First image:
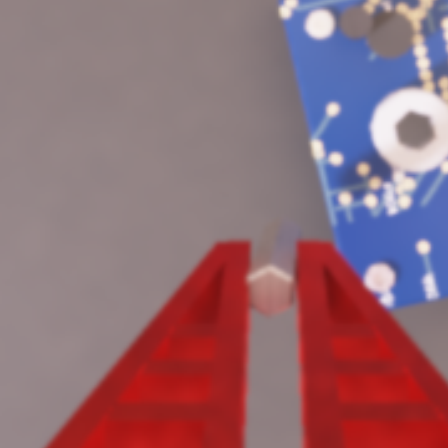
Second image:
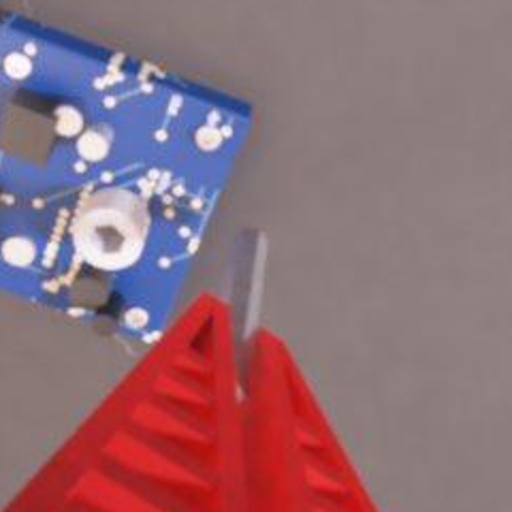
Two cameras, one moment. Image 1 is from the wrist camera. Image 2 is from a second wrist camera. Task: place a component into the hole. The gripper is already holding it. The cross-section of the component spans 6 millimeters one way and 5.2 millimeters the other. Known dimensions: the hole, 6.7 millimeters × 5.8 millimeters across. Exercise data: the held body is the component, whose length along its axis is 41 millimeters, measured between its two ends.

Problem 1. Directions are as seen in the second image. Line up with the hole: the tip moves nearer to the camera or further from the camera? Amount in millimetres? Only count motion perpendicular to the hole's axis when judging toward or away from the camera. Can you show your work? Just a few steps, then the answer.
Tip at (250, 239), hole at (107, 240)
Gap along the axis ≈ 1.1 mm
Pushed straight in, it lands at (250, 236)
Its miss has a component of 40.4 px nearer to the camera
Scale that way ≈ 4.92 px/mm
Offset = 40.4 / 4.92 = 8.2 mm
=> 8.2 mm further
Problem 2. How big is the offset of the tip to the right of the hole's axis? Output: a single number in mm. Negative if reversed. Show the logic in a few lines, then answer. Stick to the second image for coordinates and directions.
Tip at (250, 239), hole at (107, 240)
Gap along the axis ≈ 1.1 mm
Pushed straight in, it lands at (250, 236)
Its miss has a component of 137.6 px to the right
Scale that way ≈ 5.75 px/mm
Offset = 137.6 / 5.75 = 23.9 mm
=> 23.9
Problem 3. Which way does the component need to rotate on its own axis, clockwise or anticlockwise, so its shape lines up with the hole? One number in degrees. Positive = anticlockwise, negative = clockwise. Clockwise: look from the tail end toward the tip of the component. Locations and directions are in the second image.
14
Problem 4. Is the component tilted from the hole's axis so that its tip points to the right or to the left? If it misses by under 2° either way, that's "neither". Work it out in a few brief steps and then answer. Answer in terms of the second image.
Tip at (250, 239)
30 mm back along its center line: (233, 344)
If it were straight, that would be at (235, 344)
The difference has a component of 2.4 px to the left
At about 6.93 px/mm, that's 2.4 / 6.93 = 0.3 mm
Its tail end leans asin(0.3 / 30) = 1° that way, so its tip points to the right
=> neither
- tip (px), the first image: (282, 235)
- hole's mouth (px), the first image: (415, 130)
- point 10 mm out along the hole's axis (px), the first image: (420, 135)
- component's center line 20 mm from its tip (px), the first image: (277, 259)
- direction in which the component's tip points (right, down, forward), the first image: [0.04, -0.03, 1.00]
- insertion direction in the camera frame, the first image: [0.05, -0.04, 1.00]
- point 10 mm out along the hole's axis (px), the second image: (95, 270)
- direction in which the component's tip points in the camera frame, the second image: [0.09, -0.46, 0.88]
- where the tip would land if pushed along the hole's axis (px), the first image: (282, 234)
